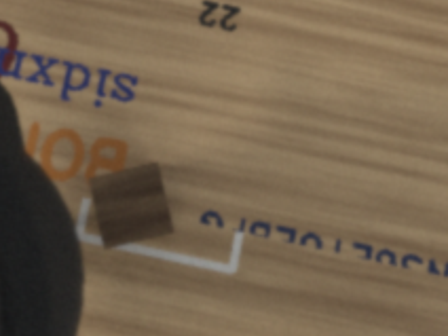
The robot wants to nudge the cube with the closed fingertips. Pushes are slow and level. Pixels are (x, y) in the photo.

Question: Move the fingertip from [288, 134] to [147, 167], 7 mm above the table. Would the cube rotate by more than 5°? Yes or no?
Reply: Yes
